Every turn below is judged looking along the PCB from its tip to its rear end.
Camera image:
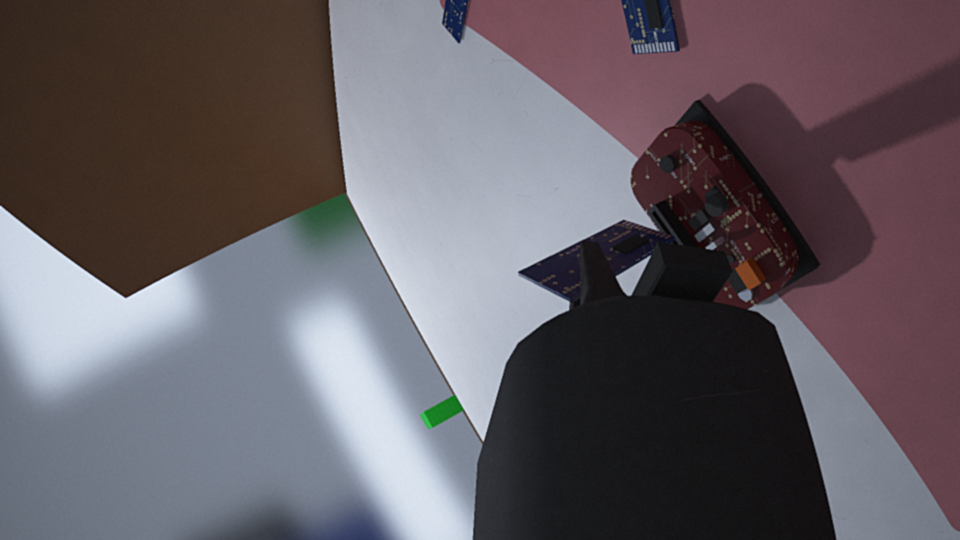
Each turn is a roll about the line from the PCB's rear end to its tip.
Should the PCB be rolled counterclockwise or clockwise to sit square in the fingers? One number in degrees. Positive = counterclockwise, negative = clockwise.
23
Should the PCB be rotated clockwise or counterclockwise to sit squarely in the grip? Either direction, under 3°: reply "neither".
Counterclockwise
